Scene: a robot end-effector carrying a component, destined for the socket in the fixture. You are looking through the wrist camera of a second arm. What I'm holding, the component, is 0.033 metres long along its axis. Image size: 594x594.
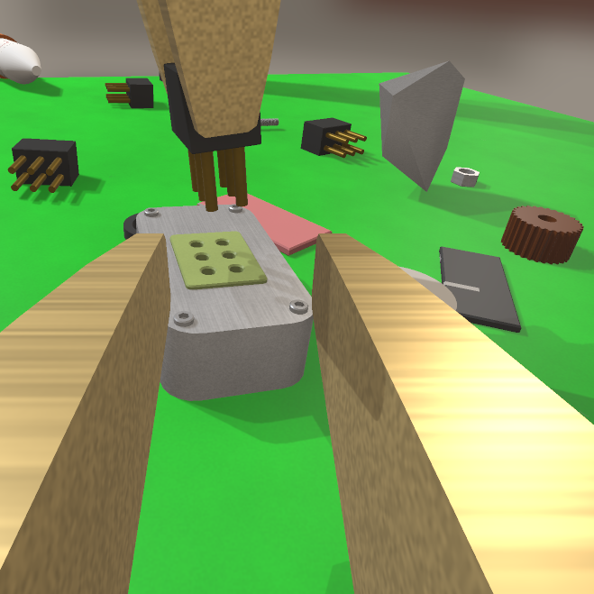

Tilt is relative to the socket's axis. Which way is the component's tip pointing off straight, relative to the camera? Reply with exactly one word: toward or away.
toward

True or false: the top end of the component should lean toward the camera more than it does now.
True

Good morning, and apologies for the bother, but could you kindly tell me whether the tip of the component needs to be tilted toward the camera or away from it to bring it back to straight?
Away

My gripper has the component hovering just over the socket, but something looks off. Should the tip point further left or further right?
Further left.
